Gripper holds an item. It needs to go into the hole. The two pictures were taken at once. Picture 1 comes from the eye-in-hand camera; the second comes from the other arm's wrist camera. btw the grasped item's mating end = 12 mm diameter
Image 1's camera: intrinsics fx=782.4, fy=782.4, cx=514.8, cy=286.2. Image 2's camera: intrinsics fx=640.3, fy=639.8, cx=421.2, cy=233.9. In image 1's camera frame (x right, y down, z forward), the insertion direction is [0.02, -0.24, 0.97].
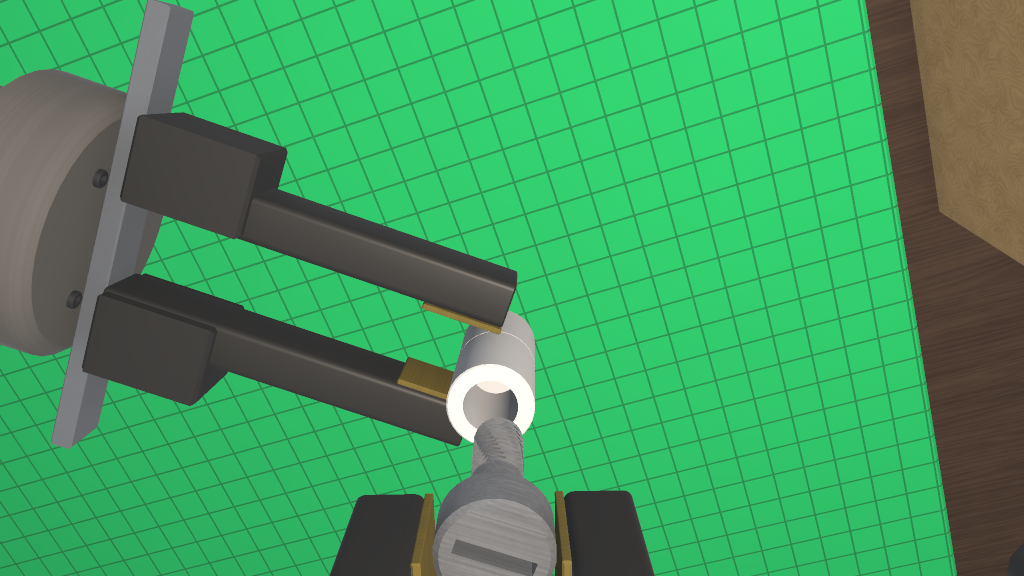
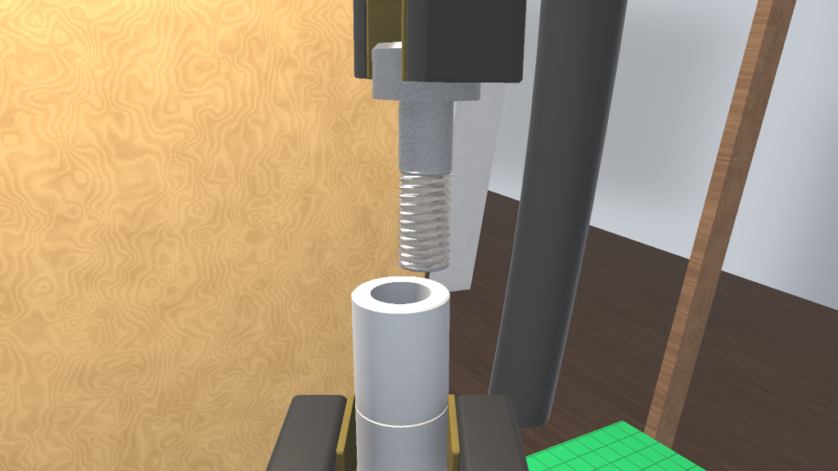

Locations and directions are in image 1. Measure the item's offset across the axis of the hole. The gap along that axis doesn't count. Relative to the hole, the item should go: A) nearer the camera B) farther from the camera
A
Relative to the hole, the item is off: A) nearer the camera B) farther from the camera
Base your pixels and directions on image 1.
B
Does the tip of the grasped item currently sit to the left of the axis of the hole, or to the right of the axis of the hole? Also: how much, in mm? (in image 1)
right, 2.9 mm
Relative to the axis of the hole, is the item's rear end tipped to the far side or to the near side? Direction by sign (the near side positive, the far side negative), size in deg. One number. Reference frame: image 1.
-1.1
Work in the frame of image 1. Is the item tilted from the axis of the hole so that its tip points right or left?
left
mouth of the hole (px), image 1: x=490, y=406
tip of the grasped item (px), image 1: x=498, y=439
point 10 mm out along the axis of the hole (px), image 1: x=488, y=423
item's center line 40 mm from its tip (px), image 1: x=495, y=533
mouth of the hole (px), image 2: x=400, y=292
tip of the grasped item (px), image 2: x=423, y=265
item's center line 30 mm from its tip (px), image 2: x=425, y=130
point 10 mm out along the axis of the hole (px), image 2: x=400, y=249
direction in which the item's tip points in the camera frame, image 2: [-0.01, 0.97, 0.25]
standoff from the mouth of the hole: 5.0 mm
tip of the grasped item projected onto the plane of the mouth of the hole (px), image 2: x=423, y=285
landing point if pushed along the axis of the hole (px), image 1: x=499, y=430
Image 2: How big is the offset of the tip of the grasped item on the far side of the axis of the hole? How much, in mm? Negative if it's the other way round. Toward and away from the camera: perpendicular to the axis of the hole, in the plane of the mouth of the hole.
+4.1
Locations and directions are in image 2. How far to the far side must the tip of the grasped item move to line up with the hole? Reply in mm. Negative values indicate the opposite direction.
-4.1
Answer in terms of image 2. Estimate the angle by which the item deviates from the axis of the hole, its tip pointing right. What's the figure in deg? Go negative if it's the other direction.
-0.7
